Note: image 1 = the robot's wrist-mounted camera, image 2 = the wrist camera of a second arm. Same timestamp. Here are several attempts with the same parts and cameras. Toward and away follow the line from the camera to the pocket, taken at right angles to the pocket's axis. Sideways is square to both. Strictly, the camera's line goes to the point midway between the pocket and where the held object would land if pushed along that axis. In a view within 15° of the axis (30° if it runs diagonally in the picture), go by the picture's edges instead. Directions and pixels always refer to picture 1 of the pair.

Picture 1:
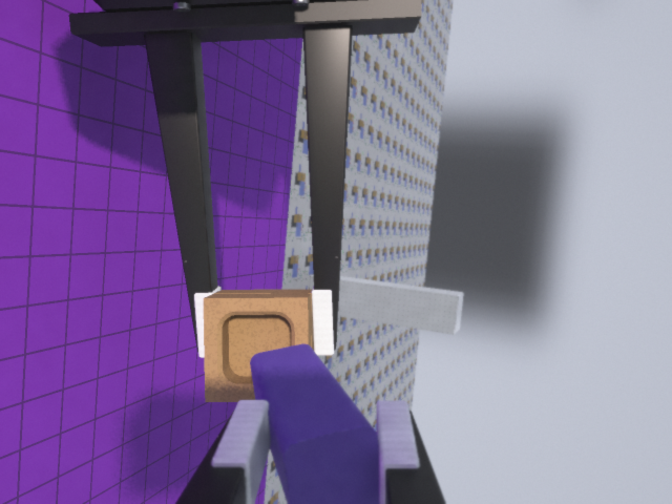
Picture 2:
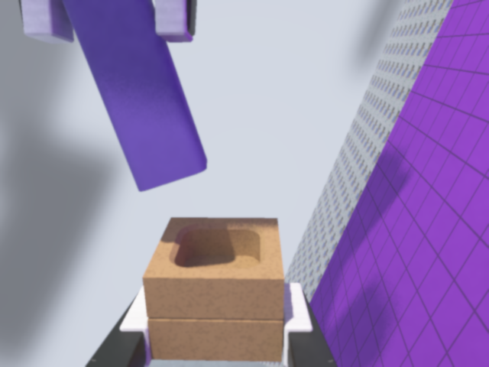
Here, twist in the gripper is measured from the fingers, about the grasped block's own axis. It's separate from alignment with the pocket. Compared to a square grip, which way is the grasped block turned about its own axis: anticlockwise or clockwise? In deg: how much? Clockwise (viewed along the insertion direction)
anticlockwise, 7 degrees
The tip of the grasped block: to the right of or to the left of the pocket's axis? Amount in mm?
right, 11.0 mm
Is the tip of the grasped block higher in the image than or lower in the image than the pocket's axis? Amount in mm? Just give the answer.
lower, 3.7 mm
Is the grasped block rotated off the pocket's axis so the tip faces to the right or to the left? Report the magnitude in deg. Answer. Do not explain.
left, 17 degrees
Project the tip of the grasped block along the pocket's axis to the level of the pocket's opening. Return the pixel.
(292, 362)

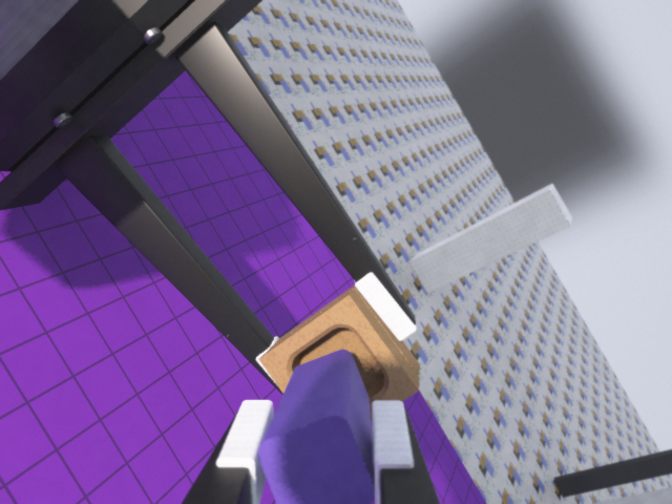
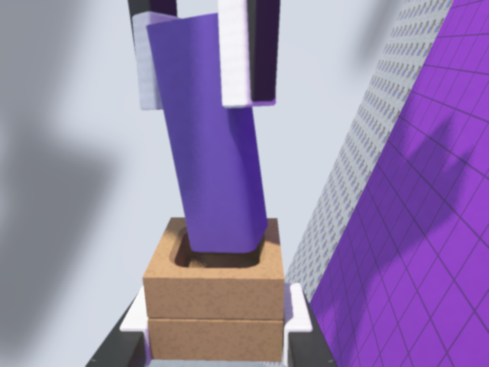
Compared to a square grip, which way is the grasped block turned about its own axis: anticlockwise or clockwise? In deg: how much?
anticlockwise, 21 degrees
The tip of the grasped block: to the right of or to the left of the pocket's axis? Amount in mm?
left, 0.1 mm
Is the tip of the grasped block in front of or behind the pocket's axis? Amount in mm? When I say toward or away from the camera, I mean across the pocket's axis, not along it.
behind, 3.3 mm
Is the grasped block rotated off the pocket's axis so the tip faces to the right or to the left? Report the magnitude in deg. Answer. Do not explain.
left, 5 degrees
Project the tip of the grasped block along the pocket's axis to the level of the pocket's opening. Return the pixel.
(331, 385)
